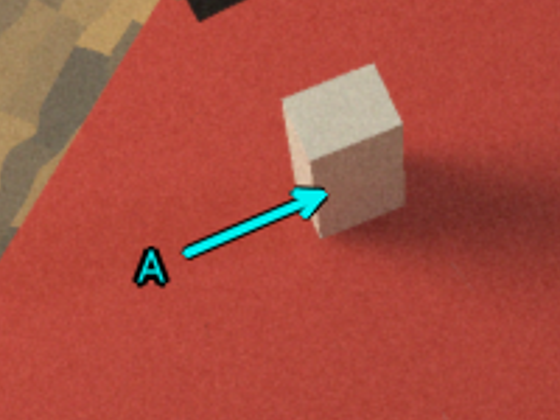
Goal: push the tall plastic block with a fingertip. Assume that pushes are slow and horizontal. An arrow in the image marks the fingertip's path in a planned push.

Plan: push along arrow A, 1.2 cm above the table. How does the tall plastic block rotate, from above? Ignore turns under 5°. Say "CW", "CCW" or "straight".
straight
